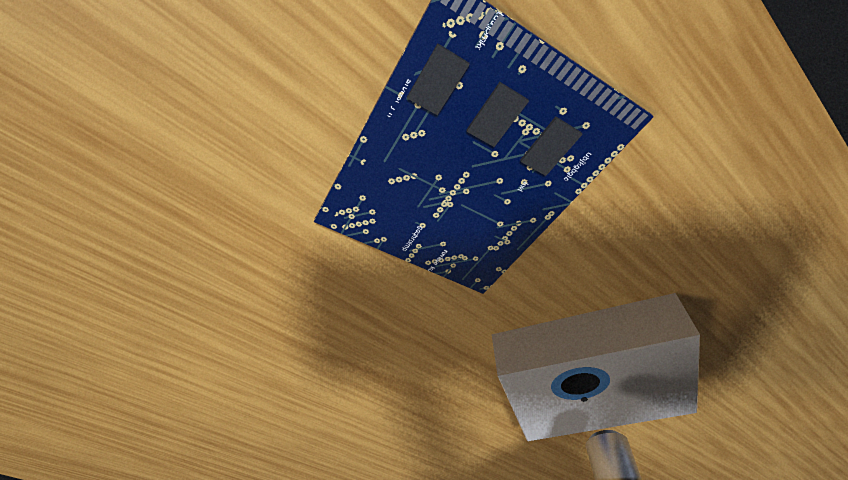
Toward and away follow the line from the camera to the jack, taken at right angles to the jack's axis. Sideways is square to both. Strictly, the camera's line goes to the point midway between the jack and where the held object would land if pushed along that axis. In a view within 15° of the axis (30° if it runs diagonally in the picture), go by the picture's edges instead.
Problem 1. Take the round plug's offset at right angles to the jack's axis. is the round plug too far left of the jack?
no
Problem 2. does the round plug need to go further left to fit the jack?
yes
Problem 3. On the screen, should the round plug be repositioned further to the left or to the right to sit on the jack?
It should be repositioned further to the left.
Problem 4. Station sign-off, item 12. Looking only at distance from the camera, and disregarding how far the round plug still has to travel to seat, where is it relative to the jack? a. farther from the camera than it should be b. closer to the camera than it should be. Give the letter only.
b
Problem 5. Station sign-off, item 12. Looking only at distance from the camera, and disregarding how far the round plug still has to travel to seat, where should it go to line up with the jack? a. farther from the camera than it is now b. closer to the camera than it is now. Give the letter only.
a
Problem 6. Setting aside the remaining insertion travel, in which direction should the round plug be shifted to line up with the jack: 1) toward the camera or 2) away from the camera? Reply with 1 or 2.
2
